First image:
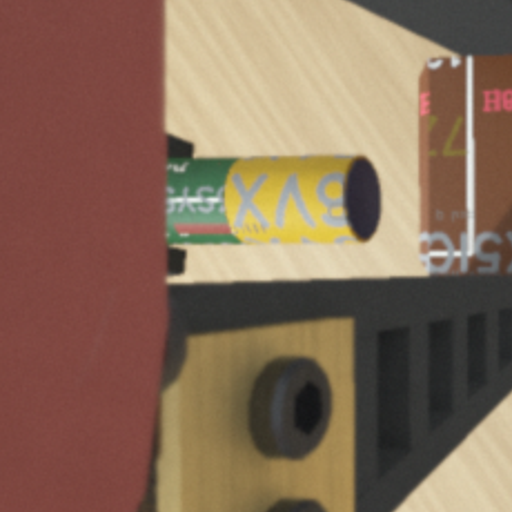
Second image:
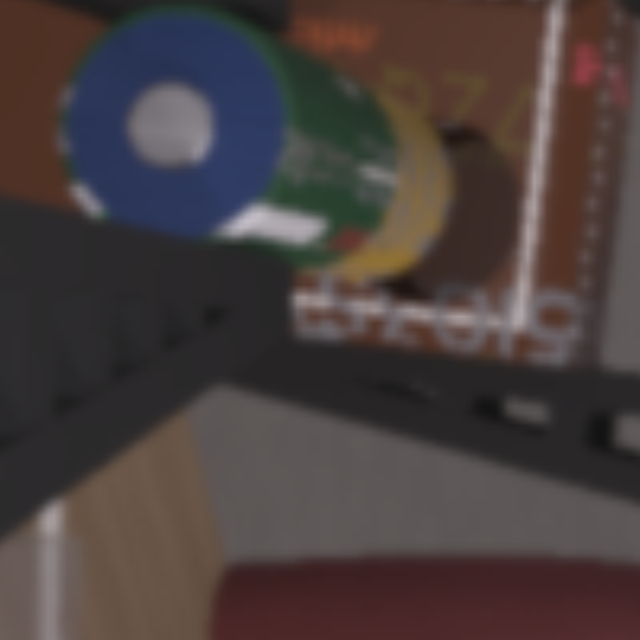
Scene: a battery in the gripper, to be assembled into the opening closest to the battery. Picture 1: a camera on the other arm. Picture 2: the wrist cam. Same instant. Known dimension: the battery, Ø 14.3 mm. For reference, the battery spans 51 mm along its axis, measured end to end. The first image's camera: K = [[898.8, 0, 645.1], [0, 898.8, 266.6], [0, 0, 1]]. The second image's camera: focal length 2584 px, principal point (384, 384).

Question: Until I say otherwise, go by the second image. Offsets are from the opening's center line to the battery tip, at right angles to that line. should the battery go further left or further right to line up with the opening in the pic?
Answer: further right

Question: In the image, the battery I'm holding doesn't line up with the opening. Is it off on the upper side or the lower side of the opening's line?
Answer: upper

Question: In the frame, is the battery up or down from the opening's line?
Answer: It's up from the line in the frame.

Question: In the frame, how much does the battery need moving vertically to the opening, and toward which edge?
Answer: 1.0 mm, toward the bottom edge
